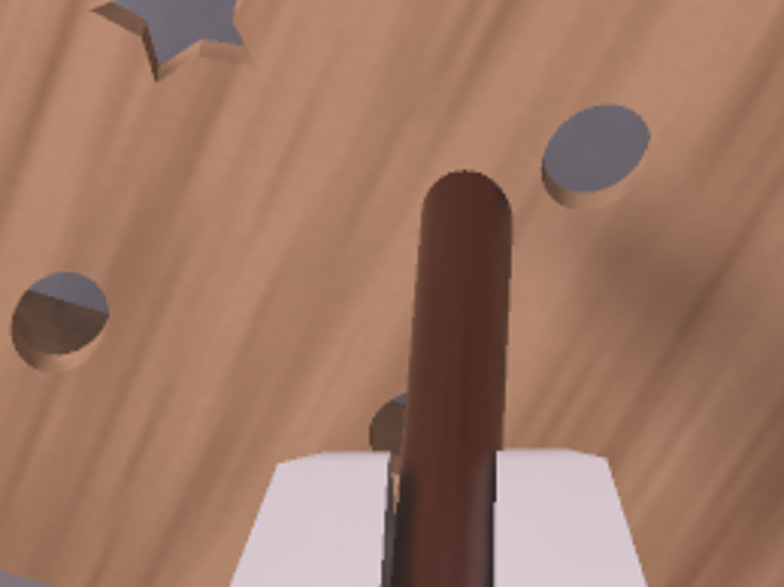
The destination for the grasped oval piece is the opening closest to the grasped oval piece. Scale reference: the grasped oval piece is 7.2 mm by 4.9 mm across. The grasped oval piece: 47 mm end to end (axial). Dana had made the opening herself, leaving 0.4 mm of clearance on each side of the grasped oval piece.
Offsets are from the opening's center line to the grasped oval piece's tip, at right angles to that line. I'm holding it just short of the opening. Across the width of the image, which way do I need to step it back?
To the right.
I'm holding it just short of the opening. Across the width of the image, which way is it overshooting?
To the left.
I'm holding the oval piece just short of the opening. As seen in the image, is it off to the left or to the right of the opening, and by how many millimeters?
To the left, 6.9 mm
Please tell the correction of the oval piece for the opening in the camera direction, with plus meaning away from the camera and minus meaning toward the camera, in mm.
+1.4 mm
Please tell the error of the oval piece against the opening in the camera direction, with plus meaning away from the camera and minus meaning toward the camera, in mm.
-1.4 mm
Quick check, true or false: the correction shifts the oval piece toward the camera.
False
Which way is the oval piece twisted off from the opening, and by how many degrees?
Counterclockwise, 24°
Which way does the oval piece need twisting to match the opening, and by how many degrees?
Clockwise, 24°
